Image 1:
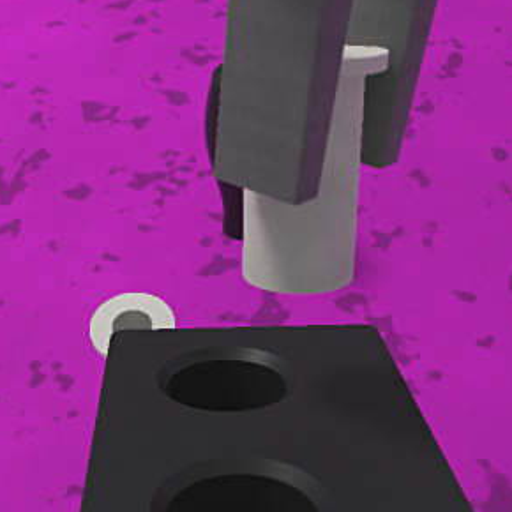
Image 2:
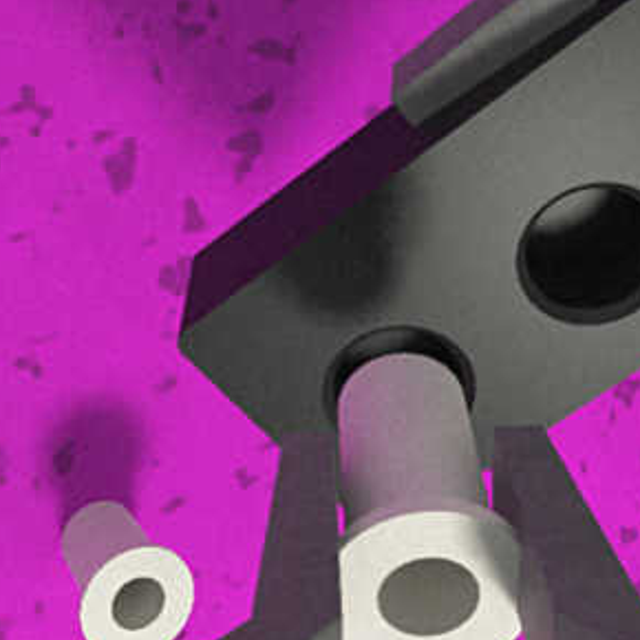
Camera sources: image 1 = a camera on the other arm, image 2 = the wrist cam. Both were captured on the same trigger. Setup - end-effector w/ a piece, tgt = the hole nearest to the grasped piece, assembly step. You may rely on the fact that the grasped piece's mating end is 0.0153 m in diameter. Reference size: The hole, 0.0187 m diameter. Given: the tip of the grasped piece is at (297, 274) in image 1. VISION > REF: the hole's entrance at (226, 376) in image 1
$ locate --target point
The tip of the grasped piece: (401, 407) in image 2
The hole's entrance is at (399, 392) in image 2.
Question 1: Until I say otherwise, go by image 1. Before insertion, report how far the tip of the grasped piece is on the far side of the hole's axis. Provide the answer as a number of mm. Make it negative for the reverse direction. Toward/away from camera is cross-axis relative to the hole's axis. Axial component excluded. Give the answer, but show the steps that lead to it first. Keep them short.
Image 1: tip at (297, 274), hole at (226, 376)
Image 2: tip at (401, 407), hole at (399, 392)
Let g be the gap along the axis, d the offset away from image 1's camera, and s the offset to the right in image 1
s ≈ 10.2 mm
In image 1 it looks 14.3 mm out along the axis: 0.89 g + 0.46 d - 0.02 s = 14.3
In image 2 it looks 0.0 mm across the axis (right is positive): -0.9 d - 0.43 s = 0.0
Solving: g = 18.8 mm, d = -4.9 mm
=> -4.9
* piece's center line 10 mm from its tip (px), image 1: (299, 204)
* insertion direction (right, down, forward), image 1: [0.02, 0.92, 0.40]
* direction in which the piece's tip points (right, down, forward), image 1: [0.01, 0.92, 0.39]
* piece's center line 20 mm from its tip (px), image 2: (418, 523)
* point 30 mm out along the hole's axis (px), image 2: (421, 545)
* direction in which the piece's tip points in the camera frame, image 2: [-0.05, -0.39, 0.92]
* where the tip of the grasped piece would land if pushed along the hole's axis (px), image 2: (389, 324)
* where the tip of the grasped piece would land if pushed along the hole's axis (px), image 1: (293, 392)
